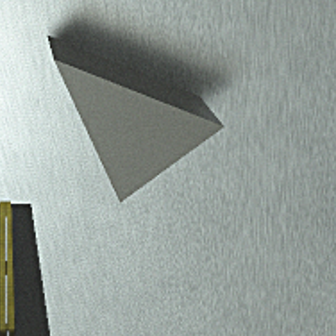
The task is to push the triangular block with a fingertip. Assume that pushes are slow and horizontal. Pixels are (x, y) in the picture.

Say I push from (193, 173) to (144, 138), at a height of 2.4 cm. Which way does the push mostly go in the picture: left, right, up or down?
left

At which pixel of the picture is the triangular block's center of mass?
(126, 116)

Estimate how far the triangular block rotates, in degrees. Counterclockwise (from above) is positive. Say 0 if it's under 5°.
0
